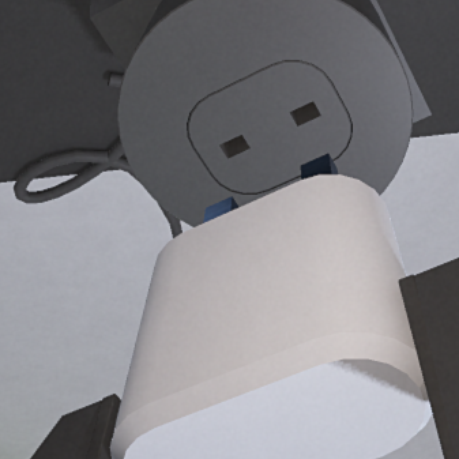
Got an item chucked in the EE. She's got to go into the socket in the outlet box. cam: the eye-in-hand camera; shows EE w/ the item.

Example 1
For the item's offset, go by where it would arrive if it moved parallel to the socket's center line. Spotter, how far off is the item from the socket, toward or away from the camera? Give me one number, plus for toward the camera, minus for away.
+11.3 mm
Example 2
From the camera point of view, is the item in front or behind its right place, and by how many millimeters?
In front, 11.3 mm
